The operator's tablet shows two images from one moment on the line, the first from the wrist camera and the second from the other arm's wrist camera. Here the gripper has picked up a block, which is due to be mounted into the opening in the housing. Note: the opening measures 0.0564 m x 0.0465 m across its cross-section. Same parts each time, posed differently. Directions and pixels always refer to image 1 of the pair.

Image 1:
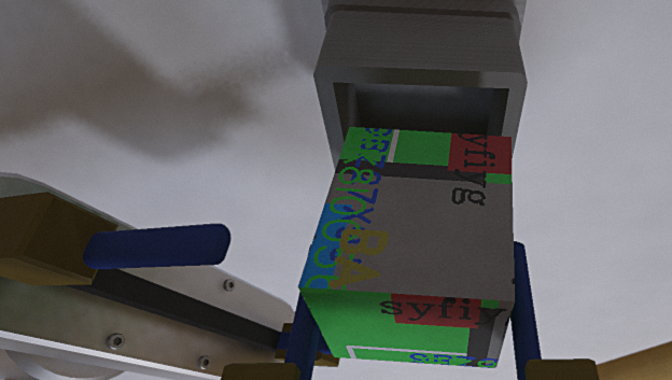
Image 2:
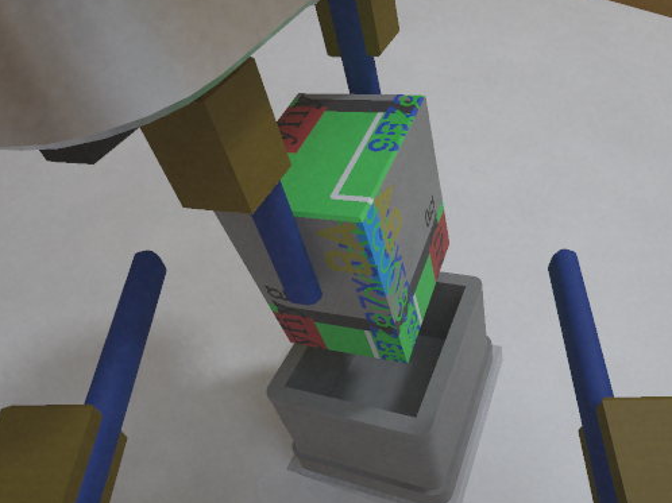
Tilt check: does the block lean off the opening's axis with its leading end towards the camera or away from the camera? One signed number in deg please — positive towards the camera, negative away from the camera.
1
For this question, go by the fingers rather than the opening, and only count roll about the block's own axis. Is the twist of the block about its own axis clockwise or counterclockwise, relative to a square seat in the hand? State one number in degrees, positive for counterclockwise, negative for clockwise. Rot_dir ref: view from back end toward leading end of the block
0
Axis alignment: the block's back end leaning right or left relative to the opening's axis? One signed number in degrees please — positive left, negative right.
5
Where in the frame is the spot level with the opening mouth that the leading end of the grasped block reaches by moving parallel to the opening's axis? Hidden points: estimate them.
(432, 144)
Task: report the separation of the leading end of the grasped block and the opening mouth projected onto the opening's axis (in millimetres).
17 mm

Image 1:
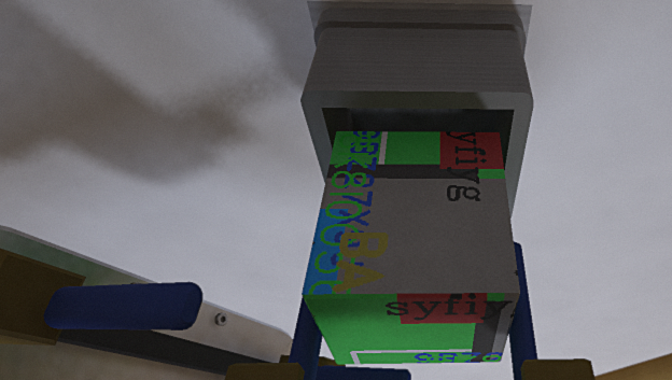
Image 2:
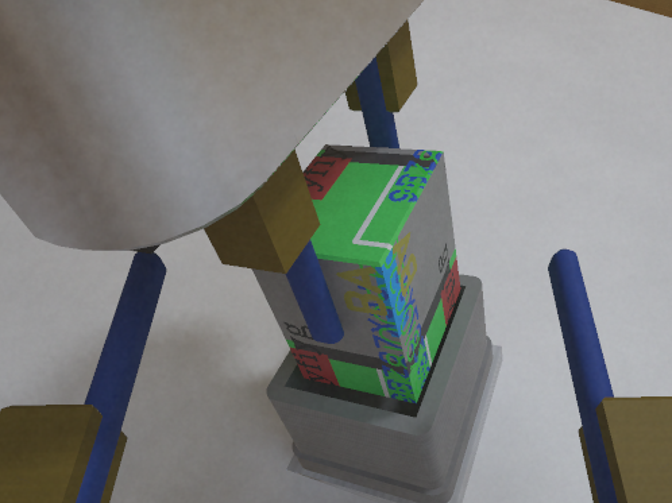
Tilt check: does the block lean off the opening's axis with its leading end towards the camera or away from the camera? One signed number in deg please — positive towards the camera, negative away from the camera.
0
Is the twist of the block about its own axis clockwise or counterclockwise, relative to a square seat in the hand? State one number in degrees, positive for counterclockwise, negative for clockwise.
0
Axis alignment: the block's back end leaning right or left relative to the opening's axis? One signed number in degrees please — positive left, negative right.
0
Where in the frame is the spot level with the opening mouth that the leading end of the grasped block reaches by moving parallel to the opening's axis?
(421, 174)
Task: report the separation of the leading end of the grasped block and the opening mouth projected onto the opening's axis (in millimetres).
1 mm

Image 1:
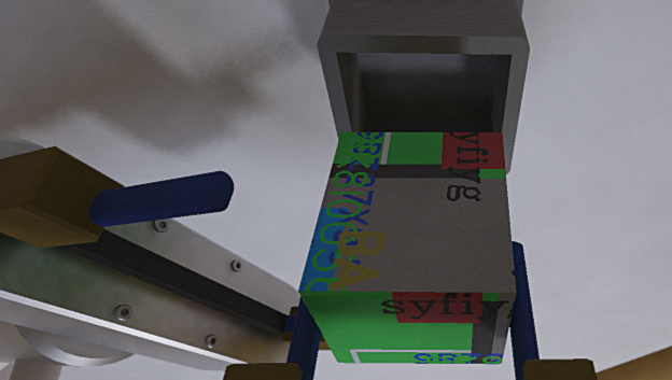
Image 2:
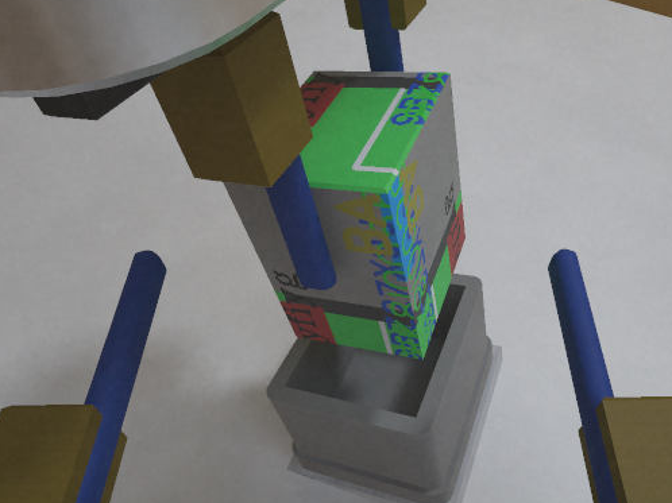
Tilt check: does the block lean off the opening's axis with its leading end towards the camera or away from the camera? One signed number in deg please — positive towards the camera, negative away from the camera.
1
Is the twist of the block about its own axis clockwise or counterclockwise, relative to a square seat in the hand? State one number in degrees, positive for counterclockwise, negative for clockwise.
2
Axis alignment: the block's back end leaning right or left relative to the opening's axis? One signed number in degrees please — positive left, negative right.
2
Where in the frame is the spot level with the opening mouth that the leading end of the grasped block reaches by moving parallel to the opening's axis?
(426, 133)
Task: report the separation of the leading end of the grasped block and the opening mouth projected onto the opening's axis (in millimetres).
25 mm

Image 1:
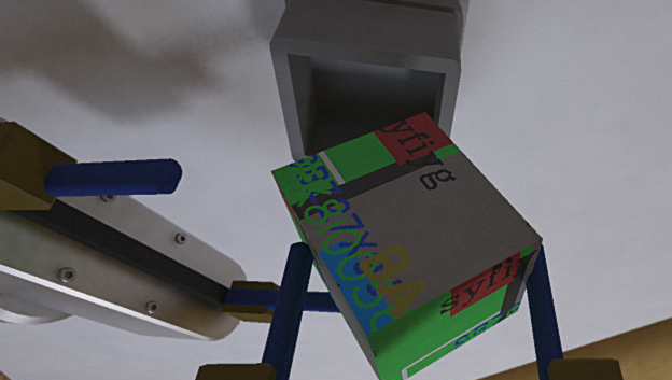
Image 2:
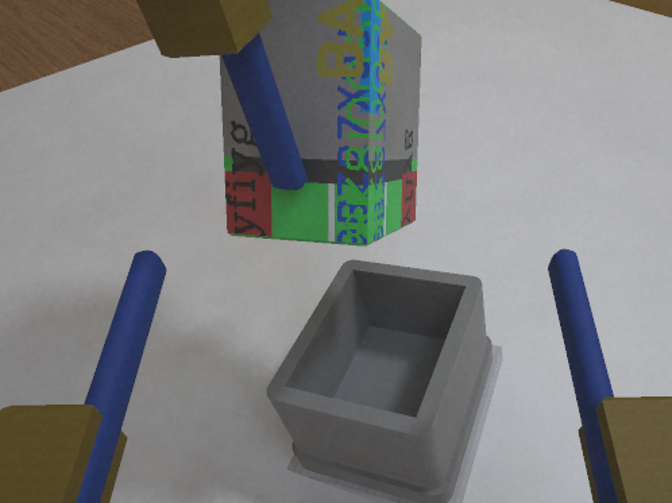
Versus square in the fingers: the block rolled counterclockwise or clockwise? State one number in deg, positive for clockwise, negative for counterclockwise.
1
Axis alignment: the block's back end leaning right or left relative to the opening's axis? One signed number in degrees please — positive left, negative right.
-32
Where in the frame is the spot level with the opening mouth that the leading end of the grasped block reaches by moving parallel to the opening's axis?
(373, 102)
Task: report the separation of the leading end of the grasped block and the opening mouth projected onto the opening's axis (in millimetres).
45 mm
